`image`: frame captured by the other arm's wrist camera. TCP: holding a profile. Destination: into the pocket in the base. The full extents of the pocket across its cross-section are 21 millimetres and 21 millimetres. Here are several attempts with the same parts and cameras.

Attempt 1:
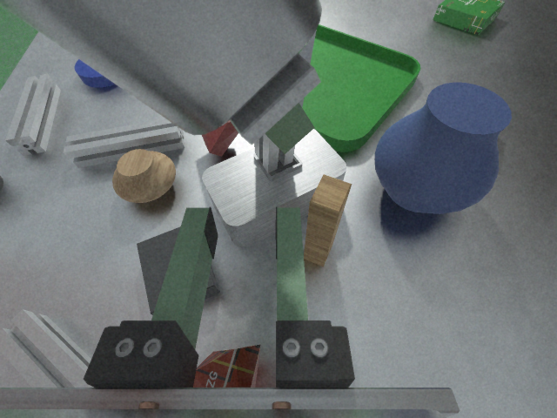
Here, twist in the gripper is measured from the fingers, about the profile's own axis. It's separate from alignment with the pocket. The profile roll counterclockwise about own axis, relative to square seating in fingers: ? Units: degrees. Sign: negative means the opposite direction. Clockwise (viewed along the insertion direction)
0.1
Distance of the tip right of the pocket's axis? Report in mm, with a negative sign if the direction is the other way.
-2.9
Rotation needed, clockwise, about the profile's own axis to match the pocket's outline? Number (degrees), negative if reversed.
0.0
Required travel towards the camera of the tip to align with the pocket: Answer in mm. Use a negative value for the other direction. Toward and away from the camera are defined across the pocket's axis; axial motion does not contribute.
0.3

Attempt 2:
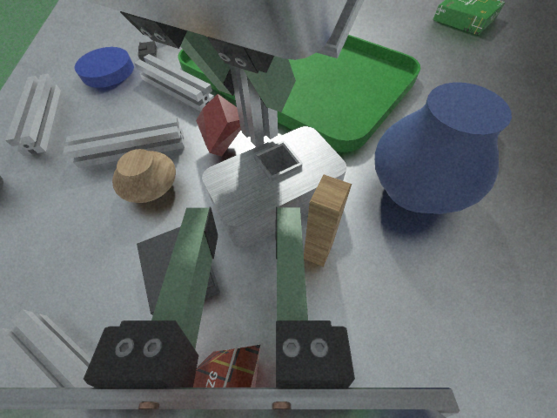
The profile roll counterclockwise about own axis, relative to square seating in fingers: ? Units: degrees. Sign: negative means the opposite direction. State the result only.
-24.2
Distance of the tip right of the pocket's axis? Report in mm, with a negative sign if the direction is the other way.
-11.5
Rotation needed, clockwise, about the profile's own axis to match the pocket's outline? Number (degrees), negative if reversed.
7.1
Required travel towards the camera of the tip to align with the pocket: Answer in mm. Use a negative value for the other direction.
24.8

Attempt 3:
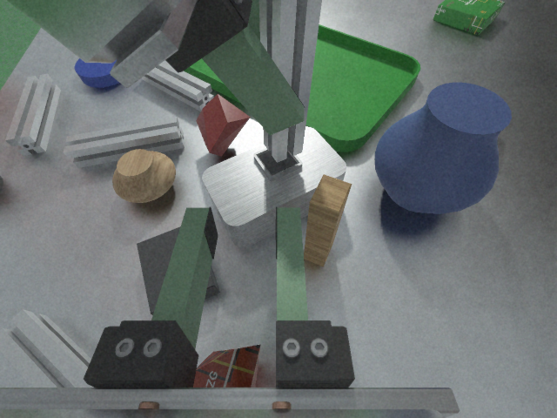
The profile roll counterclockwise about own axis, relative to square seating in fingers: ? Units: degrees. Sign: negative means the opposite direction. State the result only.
31.8
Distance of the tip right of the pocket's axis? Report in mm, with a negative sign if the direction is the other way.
4.0
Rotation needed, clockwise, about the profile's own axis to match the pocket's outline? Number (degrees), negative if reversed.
-1.0
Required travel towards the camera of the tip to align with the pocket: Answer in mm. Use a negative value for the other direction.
2.2

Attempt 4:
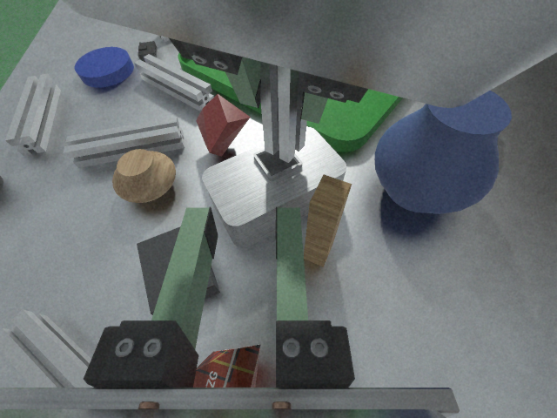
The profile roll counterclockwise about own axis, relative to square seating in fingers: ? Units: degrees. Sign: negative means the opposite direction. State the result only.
-22.1
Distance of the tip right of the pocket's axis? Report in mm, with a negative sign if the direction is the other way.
5.5
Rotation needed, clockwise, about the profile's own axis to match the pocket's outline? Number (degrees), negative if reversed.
24.2
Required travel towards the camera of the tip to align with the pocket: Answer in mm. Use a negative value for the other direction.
0.8

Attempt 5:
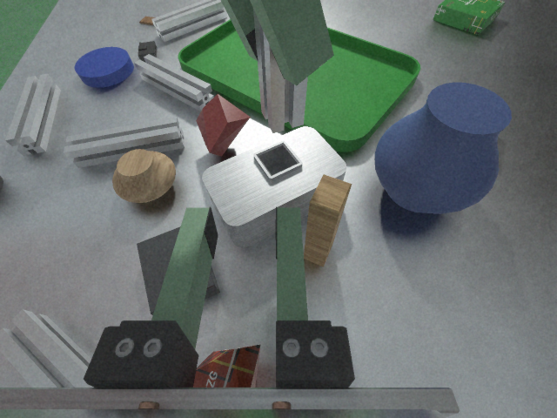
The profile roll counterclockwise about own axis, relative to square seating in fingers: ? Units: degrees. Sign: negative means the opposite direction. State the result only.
-9.4
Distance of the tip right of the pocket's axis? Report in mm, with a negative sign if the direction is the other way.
4.2
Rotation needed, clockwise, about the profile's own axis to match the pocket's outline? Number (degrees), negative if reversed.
-8.4
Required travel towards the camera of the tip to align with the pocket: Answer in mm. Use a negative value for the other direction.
1.8
